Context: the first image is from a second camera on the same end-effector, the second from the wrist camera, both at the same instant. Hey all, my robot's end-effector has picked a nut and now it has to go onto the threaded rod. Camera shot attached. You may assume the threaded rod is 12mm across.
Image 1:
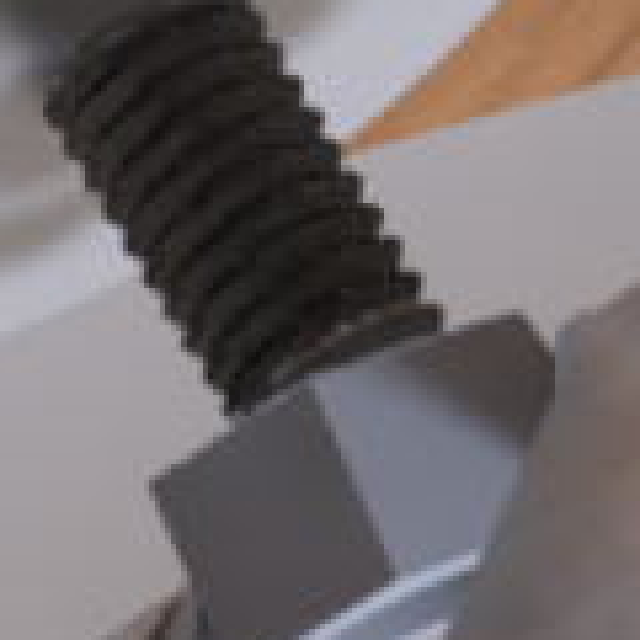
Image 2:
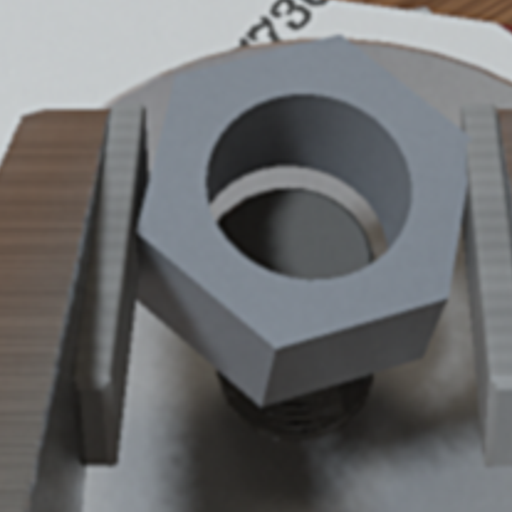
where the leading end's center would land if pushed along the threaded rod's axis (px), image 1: (338, 385)
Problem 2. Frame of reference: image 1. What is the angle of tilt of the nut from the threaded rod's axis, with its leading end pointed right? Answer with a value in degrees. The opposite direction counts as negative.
7.2
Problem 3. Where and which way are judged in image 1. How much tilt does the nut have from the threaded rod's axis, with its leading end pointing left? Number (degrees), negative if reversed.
-7.2
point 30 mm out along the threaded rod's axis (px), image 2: (270, 29)
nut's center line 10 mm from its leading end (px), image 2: (309, 186)
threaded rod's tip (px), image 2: (287, 262)
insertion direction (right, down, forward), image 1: [-0.52, -0.84, 0.16]
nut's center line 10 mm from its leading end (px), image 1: (438, 598)
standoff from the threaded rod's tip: 1 mm
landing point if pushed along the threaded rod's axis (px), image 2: (293, 262)
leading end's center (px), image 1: (354, 410)
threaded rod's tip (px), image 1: (345, 381)
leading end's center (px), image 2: (292, 253)
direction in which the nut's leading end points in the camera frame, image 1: [-0.41, -0.90, 0.13]
